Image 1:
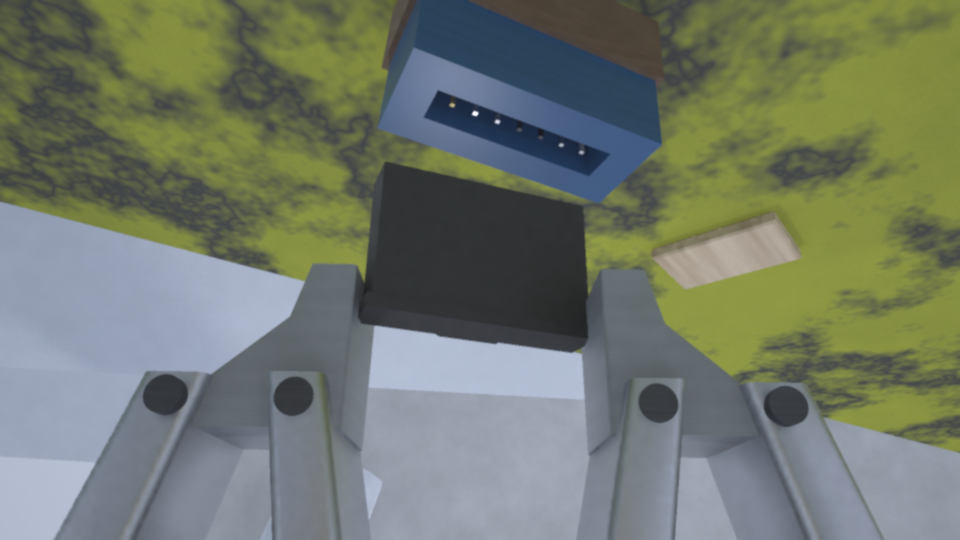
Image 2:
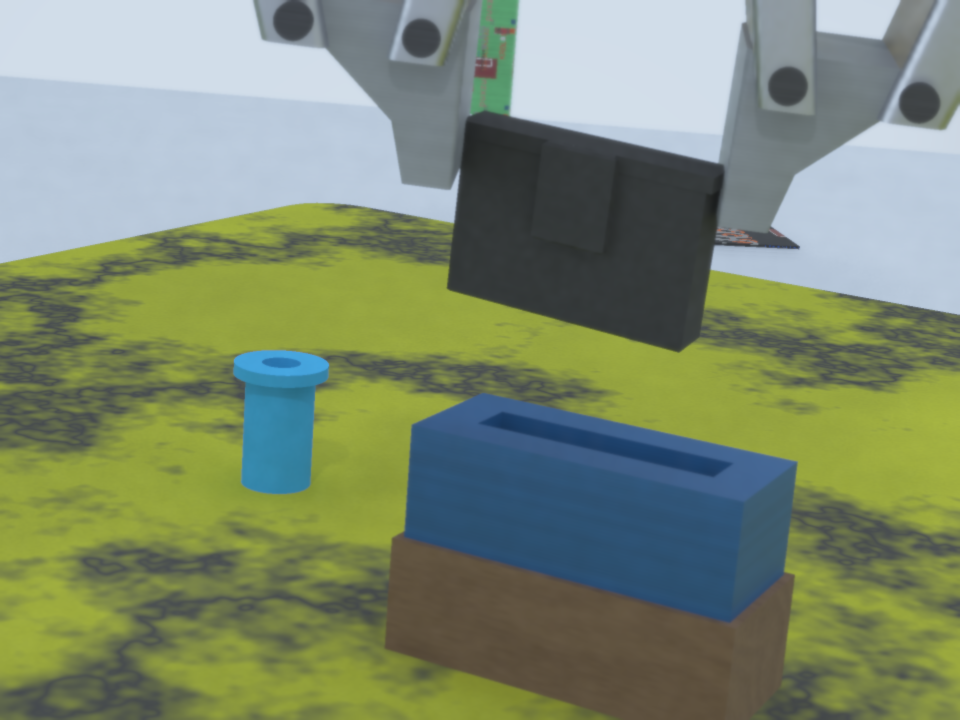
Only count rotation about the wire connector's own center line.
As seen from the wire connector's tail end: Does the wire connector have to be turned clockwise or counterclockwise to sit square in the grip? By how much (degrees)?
counterclockwise, 21°

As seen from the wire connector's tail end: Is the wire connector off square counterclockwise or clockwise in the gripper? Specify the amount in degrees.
clockwise, 21°
